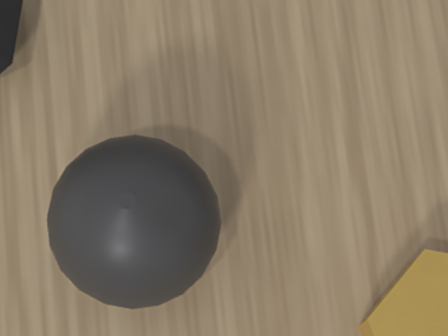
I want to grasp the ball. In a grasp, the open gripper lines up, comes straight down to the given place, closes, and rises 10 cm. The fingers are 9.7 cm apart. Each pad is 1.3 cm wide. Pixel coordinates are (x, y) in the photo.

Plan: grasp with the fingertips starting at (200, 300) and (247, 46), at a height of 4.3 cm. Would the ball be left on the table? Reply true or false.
true
